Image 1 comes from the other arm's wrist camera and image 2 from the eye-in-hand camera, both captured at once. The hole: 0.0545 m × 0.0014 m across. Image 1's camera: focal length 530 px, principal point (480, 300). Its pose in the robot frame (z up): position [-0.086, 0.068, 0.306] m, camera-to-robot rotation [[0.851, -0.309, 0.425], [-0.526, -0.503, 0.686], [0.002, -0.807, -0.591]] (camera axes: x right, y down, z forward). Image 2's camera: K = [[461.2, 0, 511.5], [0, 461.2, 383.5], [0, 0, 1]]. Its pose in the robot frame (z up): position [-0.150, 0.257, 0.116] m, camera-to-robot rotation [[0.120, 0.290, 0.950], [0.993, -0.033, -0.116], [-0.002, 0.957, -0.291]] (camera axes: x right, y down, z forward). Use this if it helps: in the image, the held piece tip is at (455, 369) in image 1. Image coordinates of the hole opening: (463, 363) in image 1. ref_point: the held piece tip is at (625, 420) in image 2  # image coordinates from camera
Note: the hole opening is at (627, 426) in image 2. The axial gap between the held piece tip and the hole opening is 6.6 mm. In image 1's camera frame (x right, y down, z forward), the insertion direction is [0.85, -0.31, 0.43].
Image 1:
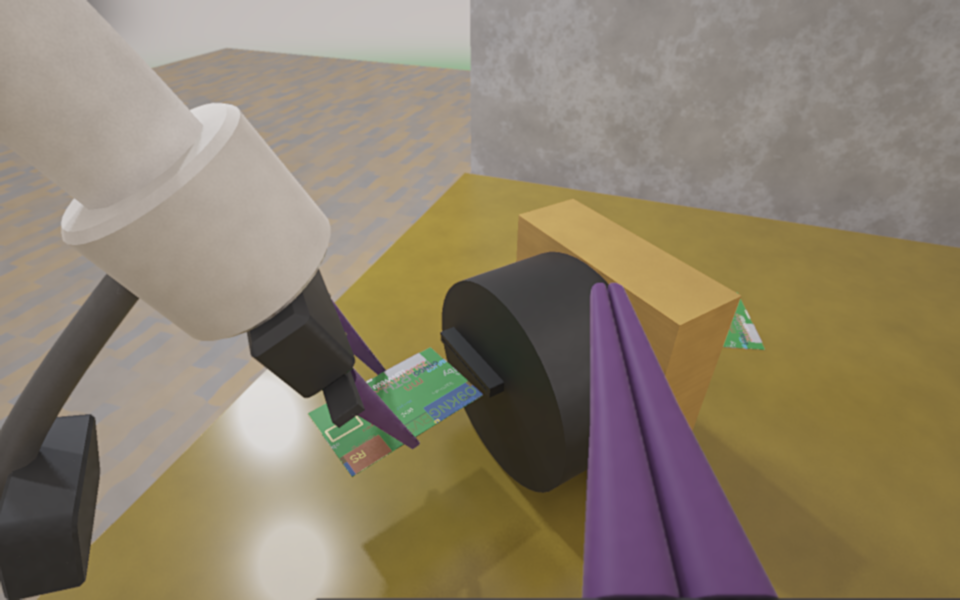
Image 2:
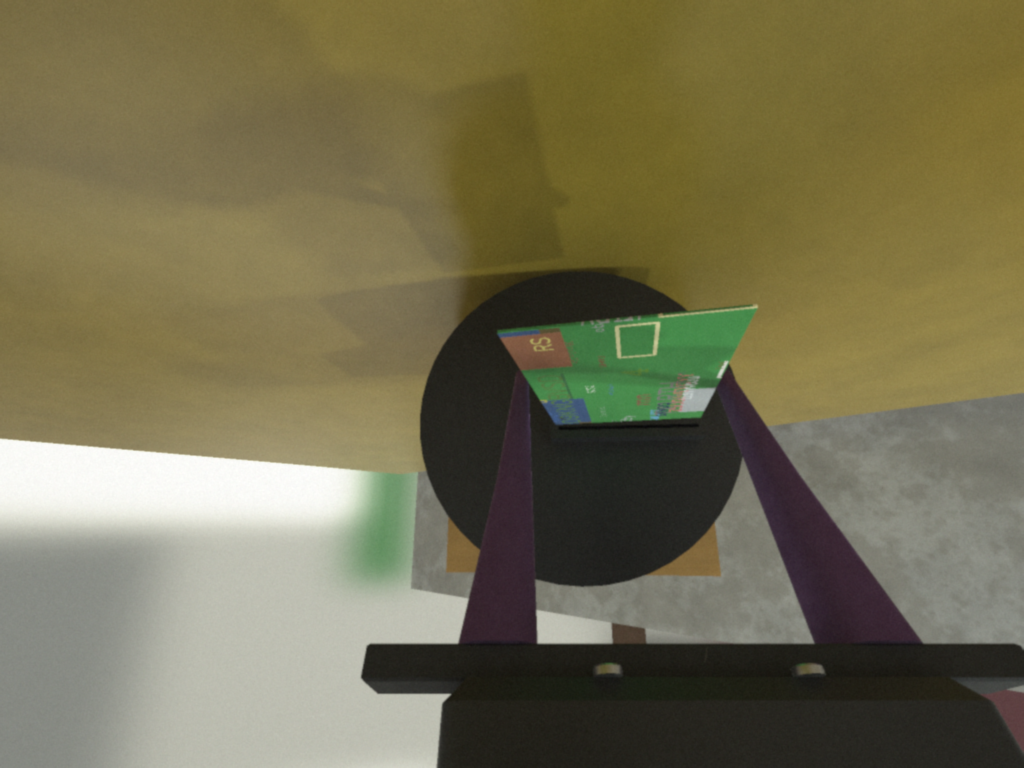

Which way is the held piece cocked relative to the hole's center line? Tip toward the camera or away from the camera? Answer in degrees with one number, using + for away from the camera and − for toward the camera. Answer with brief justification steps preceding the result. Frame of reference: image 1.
If it were straight, the held piece would be seen about 70° from end-on
It's seen about 67° from end-on
Its tail end leans 70 - 67 = 3° toward the camera, so its tip points away from the camera
Final answer: 3

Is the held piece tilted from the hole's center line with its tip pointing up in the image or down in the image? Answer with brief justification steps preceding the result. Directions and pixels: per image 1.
Tip at (455, 369)
50 mm back along its center line: (385, 410)
If it were straight, that would be at (380, 401)
The difference has a component of 10.3 px down in the image
At about 1.74 px/mm, that's 10.3 / 1.74 = 5.9 mm
Its tail end leans asin(5.9 / 50) = 7° that way, so its tip points up in the image
Final answer: Up
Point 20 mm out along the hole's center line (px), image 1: (435, 375)
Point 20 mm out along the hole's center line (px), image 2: (634, 415)
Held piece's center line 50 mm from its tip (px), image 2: (622, 376)
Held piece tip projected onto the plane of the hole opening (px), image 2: (623, 423)
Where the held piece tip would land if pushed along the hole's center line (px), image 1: (464, 366)
